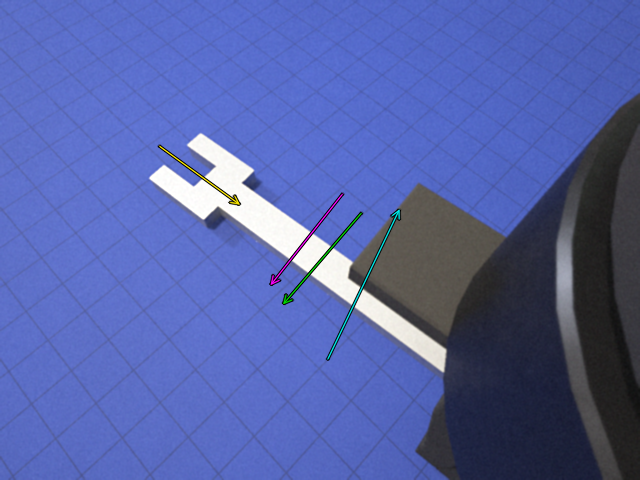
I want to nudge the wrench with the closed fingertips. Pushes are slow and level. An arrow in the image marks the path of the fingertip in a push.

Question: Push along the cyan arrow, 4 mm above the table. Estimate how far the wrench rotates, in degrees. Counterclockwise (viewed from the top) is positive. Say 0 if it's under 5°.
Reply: 40
